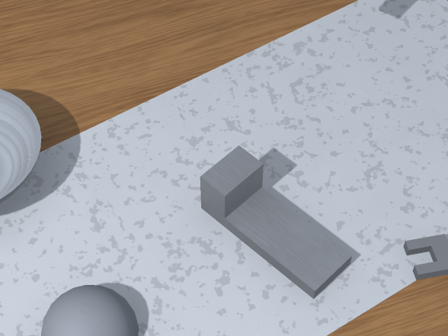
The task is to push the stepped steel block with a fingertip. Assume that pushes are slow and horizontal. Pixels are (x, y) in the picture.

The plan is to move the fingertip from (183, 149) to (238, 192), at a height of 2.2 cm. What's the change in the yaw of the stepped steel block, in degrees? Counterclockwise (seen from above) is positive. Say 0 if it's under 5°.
0
